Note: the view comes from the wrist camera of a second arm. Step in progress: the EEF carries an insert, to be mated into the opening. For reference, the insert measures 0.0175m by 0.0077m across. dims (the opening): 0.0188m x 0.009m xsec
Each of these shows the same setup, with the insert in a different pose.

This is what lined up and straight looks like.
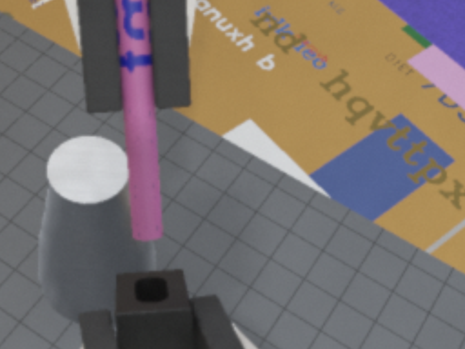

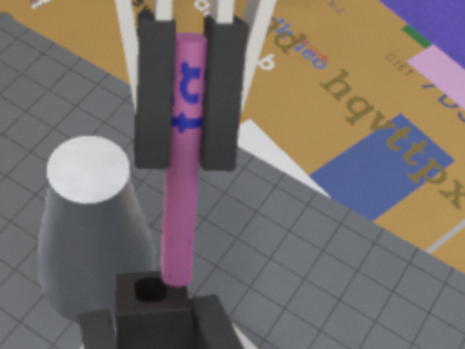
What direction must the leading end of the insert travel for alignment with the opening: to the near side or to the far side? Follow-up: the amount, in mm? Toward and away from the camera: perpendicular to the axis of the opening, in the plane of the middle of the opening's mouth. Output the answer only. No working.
Near side, 4 mm
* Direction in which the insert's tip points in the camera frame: [-0.05, 0.90, 0.43]

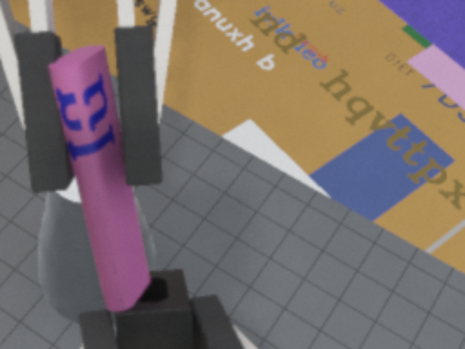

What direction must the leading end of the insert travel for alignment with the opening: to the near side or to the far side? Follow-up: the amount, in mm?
Far side, 6 mm
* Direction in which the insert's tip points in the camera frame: [0.15, 0.85, 0.50]

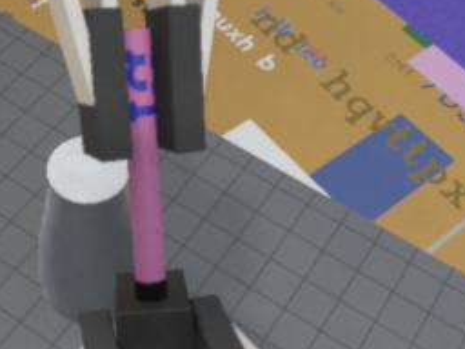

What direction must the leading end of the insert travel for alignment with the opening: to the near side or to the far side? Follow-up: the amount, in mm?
0 mm
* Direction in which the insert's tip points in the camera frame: [0.06, 0.94, 0.34]

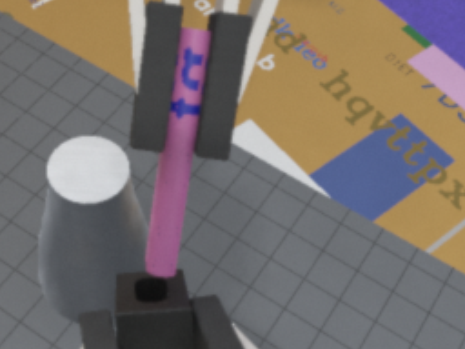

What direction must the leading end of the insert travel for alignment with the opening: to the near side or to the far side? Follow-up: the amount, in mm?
Near side, 3 mm
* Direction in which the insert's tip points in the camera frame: [-0.14, 0.94, 0.31]

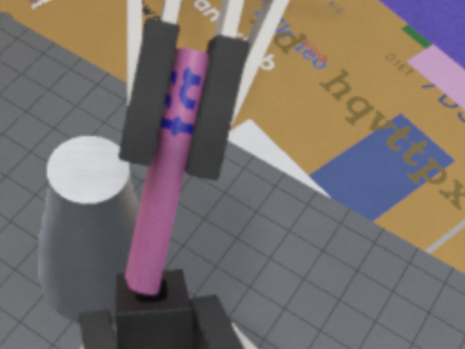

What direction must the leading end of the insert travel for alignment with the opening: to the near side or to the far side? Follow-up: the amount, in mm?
Near side, 1 mm
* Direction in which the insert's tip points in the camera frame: [-0.21, 0.95, 0.22]

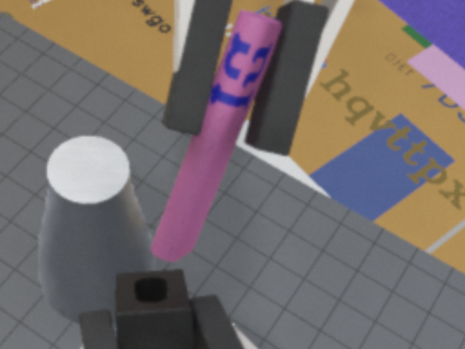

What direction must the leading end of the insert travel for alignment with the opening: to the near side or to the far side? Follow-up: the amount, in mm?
Far side, 1 mm
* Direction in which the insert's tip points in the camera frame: [-0.33, 0.84, 0.42]

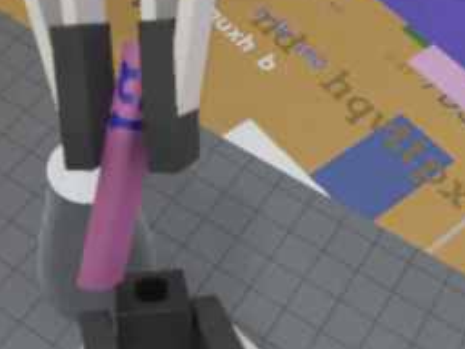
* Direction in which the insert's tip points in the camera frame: [-0.22, 0.93, 0.30]
